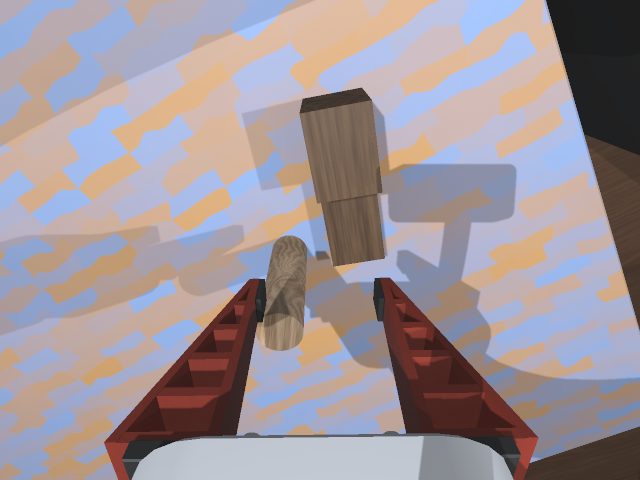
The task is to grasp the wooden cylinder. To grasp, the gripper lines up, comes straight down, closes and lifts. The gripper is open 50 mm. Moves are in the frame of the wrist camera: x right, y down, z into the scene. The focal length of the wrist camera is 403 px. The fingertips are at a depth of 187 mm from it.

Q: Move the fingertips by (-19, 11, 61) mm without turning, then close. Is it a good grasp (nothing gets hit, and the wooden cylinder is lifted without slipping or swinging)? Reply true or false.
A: true

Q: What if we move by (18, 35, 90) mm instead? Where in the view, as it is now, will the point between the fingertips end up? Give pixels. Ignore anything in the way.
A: (346, 323)

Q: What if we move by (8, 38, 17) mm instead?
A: (336, 359)

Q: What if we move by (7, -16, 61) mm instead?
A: (330, 251)

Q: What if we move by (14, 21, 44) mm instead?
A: (344, 317)

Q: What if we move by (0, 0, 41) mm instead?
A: (319, 280)

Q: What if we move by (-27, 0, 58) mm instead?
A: (274, 277)

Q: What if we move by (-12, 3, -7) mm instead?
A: (292, 296)

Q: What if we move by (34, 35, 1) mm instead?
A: (393, 363)
